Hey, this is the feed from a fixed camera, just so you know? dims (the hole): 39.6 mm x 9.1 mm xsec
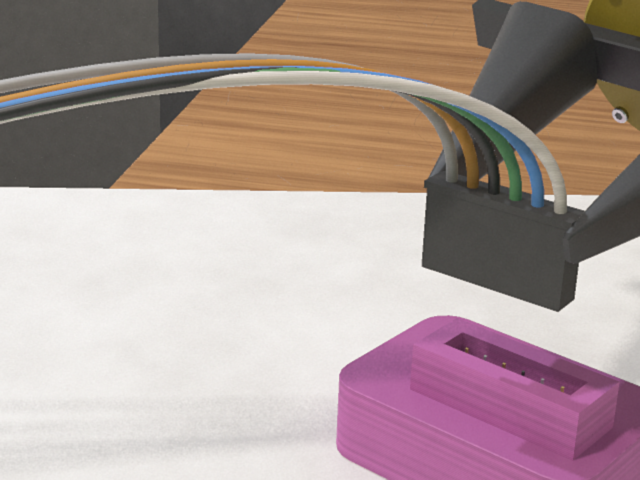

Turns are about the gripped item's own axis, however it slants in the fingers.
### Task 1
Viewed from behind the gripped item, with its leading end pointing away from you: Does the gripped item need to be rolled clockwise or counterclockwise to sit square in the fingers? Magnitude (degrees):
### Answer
Clockwise, 8.3°

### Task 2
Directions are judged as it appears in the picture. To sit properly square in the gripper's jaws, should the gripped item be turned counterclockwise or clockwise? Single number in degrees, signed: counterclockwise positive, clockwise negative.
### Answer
-8.3
